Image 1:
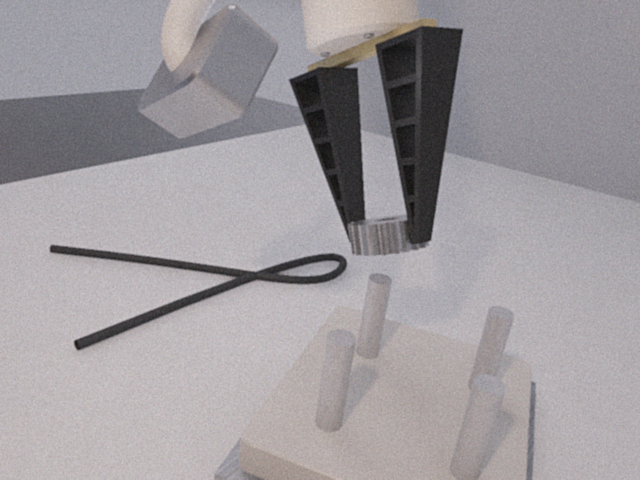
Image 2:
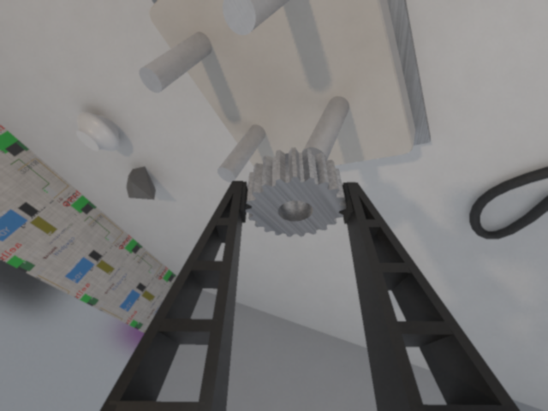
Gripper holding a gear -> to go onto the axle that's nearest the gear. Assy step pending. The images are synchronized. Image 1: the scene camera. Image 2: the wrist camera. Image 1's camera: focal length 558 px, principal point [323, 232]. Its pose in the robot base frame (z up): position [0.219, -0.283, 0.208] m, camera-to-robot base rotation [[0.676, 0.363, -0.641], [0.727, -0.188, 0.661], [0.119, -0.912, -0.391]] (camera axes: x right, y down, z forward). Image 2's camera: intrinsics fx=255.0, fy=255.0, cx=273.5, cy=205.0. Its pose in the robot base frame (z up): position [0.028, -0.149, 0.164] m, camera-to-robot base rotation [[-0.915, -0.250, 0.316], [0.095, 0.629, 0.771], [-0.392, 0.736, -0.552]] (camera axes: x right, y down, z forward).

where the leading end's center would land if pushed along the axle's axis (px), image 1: [384, 281]
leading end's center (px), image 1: [390, 248]

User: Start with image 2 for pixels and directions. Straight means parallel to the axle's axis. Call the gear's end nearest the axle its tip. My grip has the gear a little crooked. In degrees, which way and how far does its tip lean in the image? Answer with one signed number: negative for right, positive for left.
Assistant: 21.7°
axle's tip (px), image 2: [313, 158]
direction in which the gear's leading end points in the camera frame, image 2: [0.01, -0.79, 0.61]

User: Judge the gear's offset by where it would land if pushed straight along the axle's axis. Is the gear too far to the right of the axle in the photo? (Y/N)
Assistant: N

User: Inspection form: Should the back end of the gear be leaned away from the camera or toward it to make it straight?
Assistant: The back end should be leaned 6.3° away from the camera.

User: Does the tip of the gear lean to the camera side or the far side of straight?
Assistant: It leans to the far side, by 6.3°.
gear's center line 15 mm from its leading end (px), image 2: [295, 210]
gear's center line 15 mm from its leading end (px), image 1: [386, 220]
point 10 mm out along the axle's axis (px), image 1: [383, 262]
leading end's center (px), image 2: [293, 183]
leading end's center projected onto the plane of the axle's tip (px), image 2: [307, 156]
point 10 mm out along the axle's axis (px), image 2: [307, 171]
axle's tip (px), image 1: [380, 278]
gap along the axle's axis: 19.2 mm

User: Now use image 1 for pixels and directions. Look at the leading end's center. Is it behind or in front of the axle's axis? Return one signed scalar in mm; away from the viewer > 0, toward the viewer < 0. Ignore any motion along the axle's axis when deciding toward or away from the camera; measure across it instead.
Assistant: -2.2

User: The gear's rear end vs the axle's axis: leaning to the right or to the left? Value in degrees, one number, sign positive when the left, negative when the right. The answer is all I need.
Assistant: 16.9

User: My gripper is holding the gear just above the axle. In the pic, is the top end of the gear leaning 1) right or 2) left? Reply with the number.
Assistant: 2
